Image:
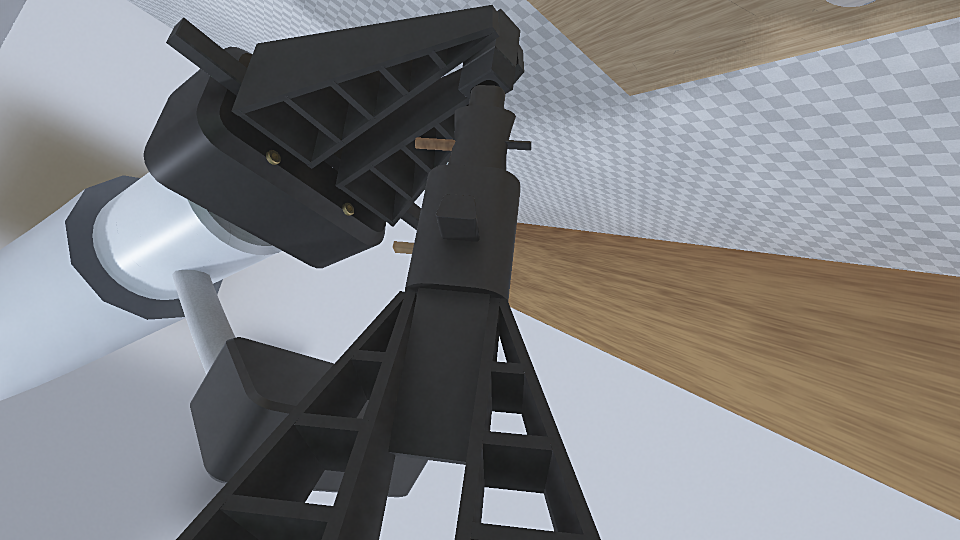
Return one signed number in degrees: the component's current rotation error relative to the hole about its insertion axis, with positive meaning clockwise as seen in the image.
39

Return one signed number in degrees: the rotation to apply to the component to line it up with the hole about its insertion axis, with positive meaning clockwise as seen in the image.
-39

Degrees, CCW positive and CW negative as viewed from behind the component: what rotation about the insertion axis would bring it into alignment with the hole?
39°

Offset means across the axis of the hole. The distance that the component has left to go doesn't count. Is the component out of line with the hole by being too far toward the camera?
Yes

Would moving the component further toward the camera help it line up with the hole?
No

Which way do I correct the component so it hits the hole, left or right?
left
